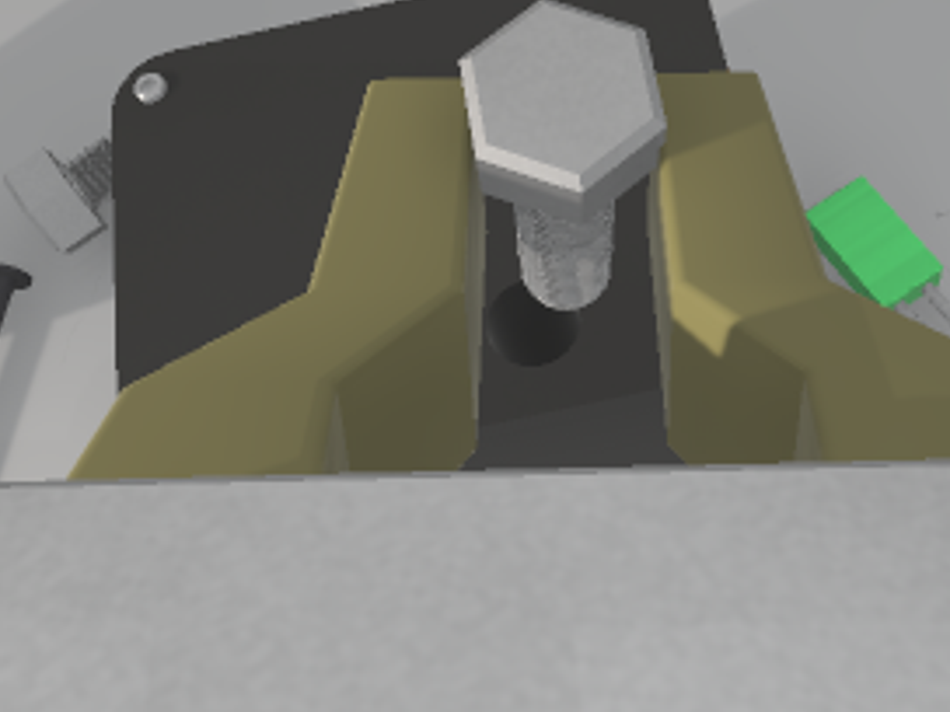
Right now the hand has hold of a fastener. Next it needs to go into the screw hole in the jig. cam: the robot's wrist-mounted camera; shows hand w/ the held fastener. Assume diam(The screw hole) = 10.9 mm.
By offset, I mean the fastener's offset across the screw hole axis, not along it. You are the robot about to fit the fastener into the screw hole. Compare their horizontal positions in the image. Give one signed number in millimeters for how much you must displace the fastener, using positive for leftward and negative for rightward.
+5 mm

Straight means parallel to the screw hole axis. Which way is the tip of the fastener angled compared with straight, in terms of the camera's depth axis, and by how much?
Away from the camera, 8°

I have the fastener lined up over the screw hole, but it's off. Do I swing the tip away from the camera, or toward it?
Toward the camera.

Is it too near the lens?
No

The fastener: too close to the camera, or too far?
Too far

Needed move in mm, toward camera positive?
1 mm

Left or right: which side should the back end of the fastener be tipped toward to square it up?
Left

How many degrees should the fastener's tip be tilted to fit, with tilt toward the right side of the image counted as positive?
5°
